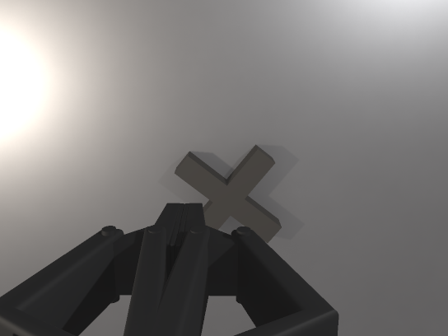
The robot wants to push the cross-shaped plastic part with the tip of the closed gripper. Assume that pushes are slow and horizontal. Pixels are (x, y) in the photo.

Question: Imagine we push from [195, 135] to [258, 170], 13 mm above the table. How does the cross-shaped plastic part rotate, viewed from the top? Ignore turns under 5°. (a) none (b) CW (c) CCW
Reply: b
